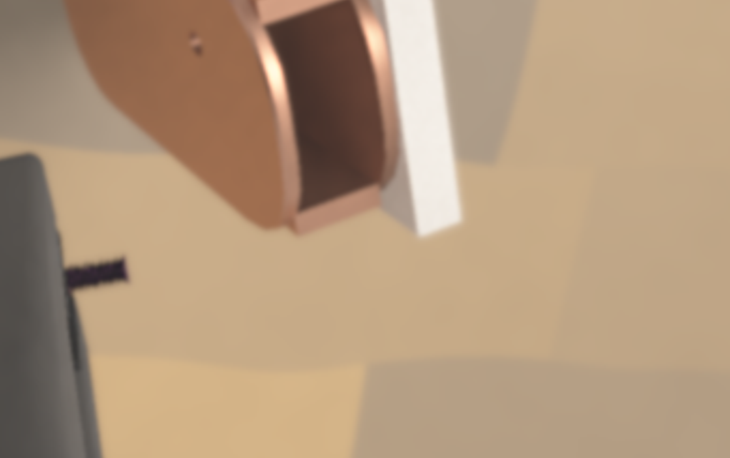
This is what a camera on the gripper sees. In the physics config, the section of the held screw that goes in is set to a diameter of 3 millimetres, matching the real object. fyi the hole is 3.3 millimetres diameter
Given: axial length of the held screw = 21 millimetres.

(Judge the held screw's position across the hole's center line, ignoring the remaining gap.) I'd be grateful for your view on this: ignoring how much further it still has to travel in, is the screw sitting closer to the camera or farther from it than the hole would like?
closer
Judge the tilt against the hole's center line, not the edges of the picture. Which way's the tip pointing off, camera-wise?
Toward the camera.
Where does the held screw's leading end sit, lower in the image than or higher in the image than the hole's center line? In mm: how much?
Lower, 20.1 mm
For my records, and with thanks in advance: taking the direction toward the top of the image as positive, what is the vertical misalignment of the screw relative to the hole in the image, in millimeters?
-20.1 mm
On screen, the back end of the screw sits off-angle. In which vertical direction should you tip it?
Down
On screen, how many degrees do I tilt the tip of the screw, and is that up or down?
9°, up
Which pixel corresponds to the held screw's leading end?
[127, 269]
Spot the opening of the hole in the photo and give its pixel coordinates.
[195, 43]
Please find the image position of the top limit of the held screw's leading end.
[124, 253]
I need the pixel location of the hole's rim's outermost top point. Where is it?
[191, 30]
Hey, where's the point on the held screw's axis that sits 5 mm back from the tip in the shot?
[75, 278]
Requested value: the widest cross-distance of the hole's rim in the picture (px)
27 px
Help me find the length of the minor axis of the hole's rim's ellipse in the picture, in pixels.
9 px
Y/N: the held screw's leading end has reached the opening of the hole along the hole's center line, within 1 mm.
No
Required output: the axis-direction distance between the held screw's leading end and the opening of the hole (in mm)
26.1 mm
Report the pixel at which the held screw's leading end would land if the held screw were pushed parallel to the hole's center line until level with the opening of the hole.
[368, 179]
